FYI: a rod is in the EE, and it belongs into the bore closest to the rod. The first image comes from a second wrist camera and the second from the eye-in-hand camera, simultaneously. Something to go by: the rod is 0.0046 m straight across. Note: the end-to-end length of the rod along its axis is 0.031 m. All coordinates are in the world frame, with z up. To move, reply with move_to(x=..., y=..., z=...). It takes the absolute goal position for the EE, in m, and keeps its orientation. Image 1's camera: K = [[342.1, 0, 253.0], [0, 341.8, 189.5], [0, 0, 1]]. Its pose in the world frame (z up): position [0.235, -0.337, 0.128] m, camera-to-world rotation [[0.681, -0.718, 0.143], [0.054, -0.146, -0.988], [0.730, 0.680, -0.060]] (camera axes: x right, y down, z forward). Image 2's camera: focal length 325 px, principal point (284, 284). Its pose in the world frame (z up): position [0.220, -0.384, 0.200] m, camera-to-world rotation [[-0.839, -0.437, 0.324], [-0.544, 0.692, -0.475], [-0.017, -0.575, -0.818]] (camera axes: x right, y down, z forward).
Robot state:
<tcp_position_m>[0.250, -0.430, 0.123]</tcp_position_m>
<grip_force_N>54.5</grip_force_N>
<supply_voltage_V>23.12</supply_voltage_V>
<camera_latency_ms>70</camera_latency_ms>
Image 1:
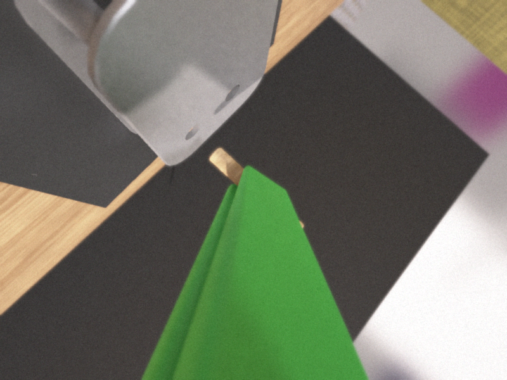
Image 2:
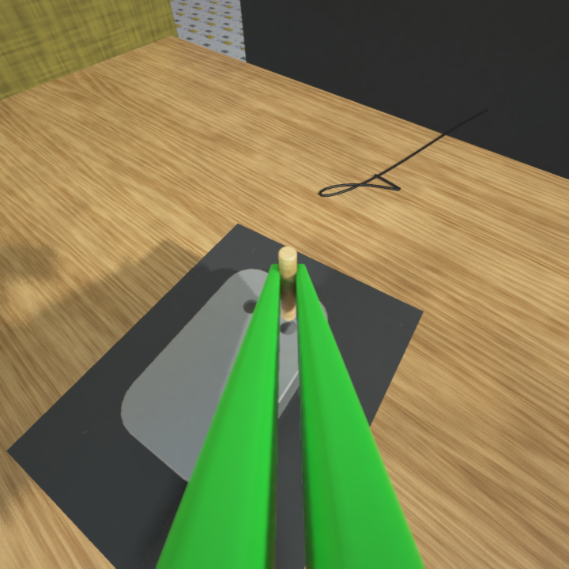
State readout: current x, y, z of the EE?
[0.250, -0.430, 0.123]

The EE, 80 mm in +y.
move_to(x=0.250, y=-0.350, z=0.123)
